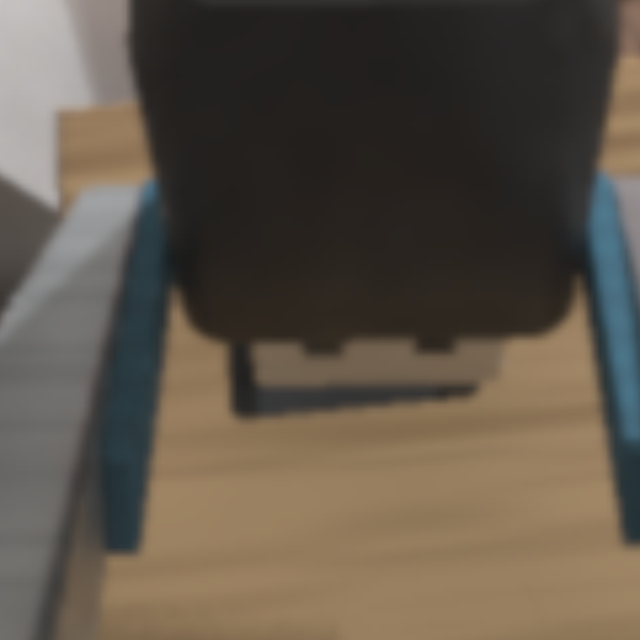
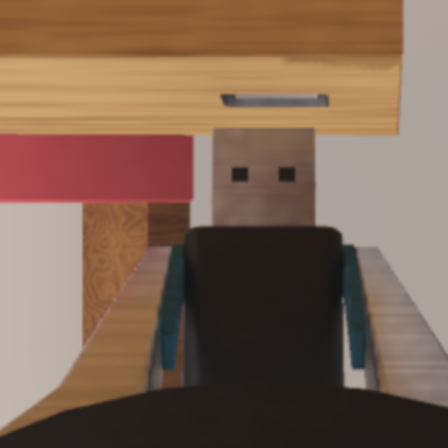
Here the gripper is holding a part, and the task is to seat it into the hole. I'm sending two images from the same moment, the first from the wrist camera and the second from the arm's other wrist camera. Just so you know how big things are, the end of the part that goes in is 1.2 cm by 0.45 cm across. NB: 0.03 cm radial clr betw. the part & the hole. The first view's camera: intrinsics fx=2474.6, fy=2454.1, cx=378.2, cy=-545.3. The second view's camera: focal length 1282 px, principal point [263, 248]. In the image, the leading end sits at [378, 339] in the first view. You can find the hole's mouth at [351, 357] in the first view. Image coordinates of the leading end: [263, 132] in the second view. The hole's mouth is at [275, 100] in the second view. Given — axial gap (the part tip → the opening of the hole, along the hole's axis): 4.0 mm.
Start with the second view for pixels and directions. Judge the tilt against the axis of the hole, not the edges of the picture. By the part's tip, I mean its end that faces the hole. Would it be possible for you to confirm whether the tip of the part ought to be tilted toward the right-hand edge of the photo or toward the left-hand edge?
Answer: It ought to be tilted toward the right-hand edge.
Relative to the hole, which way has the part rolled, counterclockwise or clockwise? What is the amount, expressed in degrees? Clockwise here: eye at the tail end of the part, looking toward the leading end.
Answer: 5° clockwise
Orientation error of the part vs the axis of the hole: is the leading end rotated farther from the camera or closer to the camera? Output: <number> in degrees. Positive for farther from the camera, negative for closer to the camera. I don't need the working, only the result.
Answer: 0
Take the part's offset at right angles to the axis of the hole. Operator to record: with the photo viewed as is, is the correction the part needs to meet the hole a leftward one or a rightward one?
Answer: Rightward
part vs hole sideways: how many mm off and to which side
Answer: 1.3 mm, left
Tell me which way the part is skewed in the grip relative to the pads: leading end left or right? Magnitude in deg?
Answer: 0°
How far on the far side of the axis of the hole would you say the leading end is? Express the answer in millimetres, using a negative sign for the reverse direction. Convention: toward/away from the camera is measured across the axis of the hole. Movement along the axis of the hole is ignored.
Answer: -0.3
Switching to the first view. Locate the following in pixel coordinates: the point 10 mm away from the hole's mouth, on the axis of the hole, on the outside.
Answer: [355, 291]
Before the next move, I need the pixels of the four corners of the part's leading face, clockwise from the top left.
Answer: [258, 296], [497, 292], [501, 383], [257, 387]
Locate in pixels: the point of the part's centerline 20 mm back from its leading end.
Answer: [376, 192]
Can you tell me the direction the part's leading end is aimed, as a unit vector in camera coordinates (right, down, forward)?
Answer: [0.00, 0.61, 0.80]
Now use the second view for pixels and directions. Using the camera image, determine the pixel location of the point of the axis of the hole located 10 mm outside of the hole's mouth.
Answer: [272, 183]
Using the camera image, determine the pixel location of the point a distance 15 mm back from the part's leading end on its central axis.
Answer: [263, 258]
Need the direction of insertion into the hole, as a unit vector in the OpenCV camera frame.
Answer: [0.03, -0.98, 0.19]
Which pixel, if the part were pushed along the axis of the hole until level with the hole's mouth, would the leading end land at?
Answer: [264, 99]
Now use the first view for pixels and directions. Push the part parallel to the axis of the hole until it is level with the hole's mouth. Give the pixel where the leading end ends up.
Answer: [376, 364]
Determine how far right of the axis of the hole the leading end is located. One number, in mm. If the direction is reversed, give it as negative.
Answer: 1.3
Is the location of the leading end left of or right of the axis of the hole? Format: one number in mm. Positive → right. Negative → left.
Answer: 1.3
